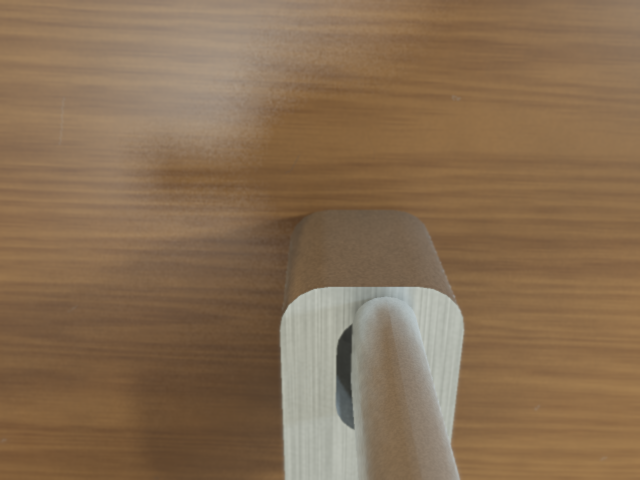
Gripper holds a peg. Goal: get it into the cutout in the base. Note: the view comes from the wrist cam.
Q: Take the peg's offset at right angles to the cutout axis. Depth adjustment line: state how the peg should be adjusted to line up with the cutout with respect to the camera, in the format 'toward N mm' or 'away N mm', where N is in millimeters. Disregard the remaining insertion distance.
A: away 5.1 mm

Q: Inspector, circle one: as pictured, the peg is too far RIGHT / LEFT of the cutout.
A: Right
